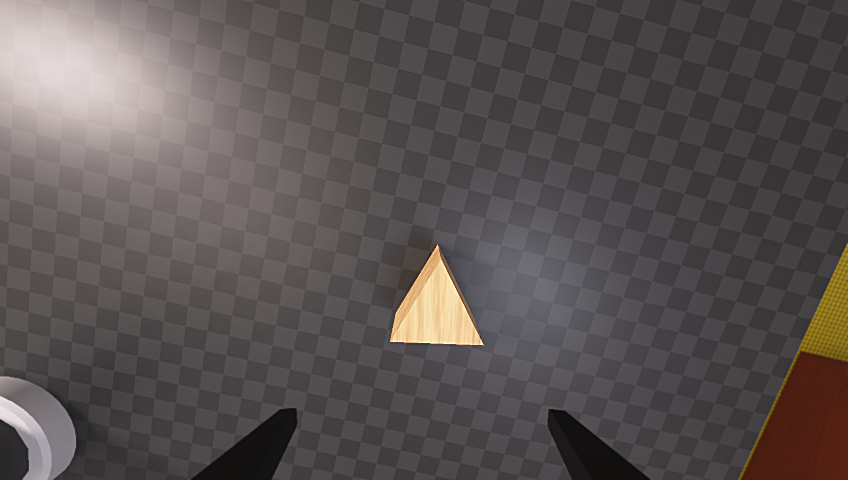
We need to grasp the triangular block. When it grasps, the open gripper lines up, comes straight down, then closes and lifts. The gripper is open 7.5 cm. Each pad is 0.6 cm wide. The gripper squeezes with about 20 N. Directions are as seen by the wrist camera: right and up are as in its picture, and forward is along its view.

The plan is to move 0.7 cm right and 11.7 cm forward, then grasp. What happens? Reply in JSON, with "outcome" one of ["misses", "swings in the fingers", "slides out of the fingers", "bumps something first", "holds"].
{"outcome": "holds"}

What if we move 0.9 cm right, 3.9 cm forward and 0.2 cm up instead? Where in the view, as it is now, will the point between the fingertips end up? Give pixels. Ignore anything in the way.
(445, 364)

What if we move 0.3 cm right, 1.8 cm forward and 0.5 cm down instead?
(430, 404)
